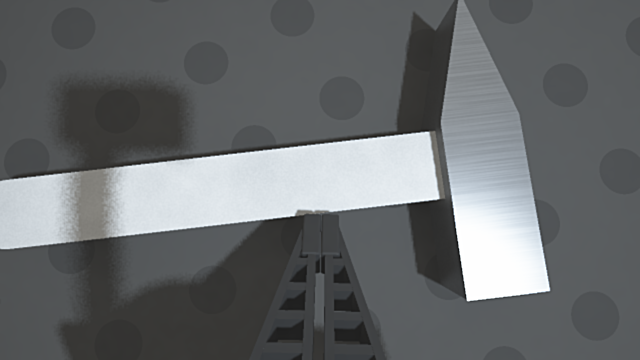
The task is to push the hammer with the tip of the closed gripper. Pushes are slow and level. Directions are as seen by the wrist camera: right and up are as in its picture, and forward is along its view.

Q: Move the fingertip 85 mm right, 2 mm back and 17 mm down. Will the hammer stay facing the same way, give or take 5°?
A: No

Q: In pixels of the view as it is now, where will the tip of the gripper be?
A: [536, 267]

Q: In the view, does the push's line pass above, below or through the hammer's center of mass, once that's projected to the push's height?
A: Below it
